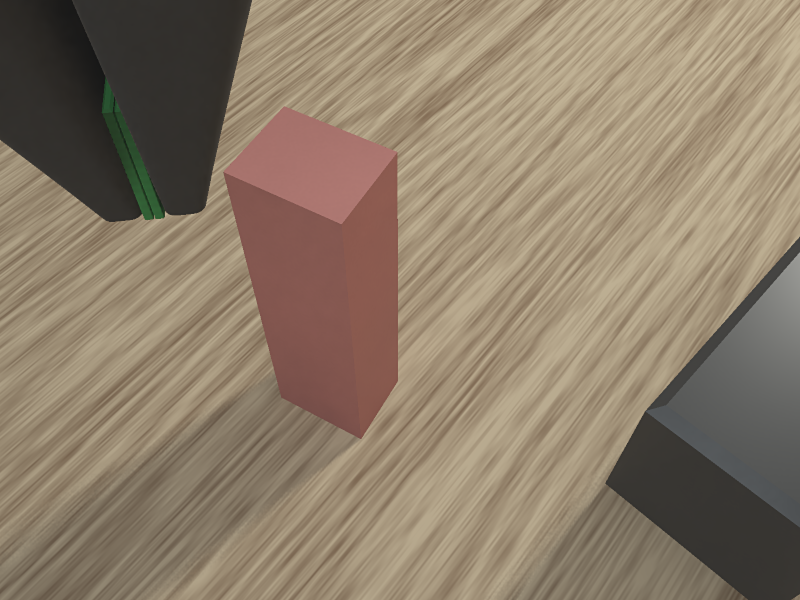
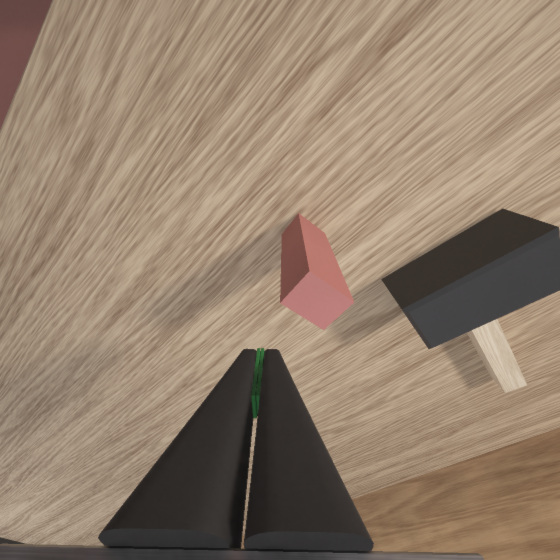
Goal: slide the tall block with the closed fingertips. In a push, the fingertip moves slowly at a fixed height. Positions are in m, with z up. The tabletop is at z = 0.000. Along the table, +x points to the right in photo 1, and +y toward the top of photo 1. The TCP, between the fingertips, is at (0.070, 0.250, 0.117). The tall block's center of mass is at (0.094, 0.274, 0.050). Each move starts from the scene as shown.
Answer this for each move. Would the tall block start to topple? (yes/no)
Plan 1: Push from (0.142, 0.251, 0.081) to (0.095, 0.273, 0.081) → yes
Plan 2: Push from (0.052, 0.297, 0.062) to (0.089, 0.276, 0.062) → yes
